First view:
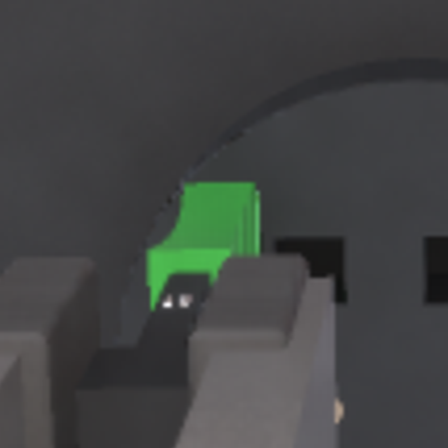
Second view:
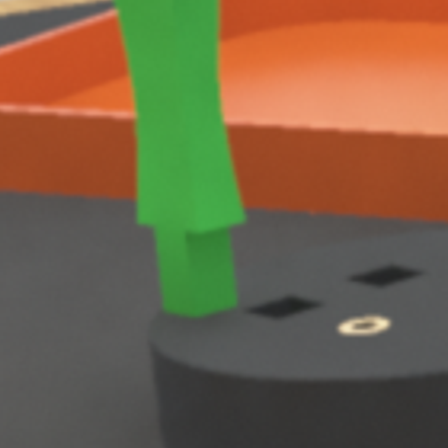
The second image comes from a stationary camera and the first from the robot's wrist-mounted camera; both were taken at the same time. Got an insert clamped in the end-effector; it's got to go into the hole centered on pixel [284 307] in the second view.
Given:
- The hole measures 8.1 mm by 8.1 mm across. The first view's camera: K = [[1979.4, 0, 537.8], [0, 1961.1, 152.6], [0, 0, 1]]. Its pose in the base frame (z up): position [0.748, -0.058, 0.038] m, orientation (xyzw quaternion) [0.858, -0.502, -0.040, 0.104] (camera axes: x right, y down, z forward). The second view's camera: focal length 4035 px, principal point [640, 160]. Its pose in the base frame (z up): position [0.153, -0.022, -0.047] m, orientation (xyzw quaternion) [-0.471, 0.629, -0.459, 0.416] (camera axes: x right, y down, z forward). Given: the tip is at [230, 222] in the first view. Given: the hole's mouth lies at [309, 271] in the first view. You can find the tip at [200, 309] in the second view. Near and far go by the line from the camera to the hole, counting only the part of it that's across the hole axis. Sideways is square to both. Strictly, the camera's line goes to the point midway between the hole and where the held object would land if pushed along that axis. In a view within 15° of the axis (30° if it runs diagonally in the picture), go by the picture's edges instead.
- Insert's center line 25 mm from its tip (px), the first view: [210, 273]
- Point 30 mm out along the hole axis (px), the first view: [287, 350]
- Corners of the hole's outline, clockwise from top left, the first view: [274, 239], [343, 238], [344, 303], [276, 304]
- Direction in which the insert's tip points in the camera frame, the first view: [-0.07, -0.18, 0.98]
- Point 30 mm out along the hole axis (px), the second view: [259, 92]
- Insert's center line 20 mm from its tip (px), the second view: [184, 164]
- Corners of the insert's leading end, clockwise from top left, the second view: [164, 311], [206, 301], [237, 306], [194, 317]
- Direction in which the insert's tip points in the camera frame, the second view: [0.09, 0.98, 0.18]
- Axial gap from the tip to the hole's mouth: 1.1 mm
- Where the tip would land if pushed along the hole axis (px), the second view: [201, 316]
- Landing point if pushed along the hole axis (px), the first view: [231, 220]

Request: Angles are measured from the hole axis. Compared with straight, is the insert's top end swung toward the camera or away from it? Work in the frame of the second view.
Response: The top end is swung away from the camera.
